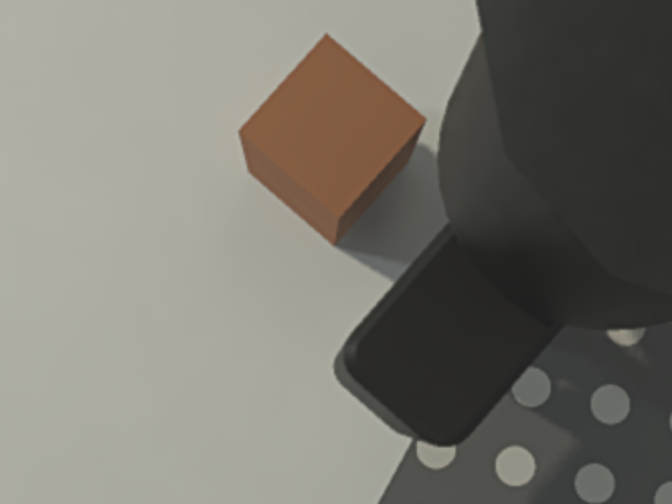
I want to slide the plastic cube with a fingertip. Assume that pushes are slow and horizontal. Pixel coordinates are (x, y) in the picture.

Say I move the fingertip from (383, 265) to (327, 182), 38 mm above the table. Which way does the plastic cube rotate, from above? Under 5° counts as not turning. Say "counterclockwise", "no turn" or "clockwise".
clockwise
